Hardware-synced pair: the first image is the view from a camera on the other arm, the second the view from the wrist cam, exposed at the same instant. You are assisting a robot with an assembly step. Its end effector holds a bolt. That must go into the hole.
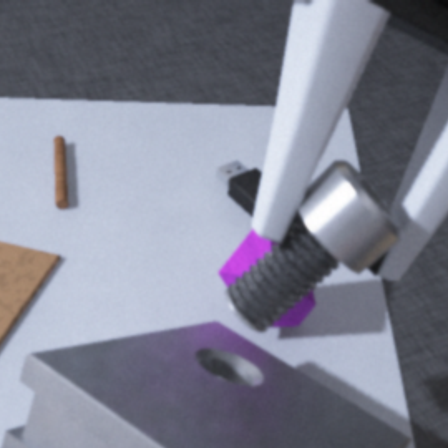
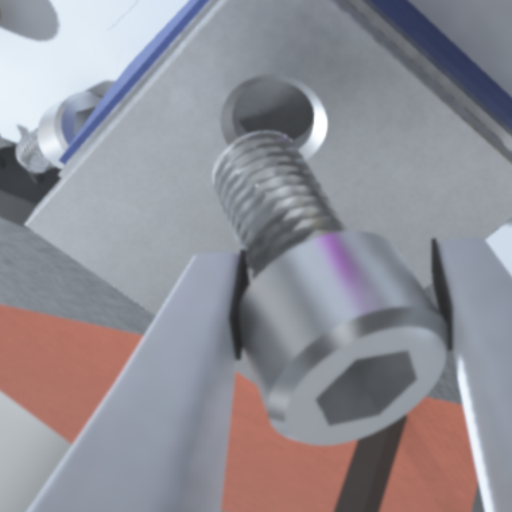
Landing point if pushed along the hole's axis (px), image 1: (223, 364)
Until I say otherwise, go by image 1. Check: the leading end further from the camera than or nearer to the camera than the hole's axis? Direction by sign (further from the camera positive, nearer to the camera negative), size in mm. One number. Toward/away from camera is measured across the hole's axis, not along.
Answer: -1
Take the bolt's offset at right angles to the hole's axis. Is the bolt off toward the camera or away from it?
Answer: toward
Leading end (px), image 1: (244, 311)
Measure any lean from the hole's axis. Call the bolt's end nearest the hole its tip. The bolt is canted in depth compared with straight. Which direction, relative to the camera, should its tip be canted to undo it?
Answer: Toward the camera
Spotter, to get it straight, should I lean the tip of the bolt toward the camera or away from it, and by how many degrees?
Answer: Toward the camera, 4°
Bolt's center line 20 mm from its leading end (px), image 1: (299, 261)
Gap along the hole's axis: 17 mm
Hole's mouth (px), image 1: (229, 366)
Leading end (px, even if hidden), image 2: (255, 166)
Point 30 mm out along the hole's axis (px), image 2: (260, 208)
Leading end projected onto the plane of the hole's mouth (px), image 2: (263, 124)
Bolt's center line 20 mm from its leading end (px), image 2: (297, 248)
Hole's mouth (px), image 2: (273, 123)
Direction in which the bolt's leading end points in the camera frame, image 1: [-0.71, 0.58, 0.39]
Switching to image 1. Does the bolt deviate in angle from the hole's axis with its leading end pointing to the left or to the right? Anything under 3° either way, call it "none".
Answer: Left
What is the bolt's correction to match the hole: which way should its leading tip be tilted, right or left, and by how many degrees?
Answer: Right, 25 degrees
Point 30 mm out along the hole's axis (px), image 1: (269, 267)
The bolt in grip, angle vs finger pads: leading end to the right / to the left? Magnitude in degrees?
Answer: 21° left
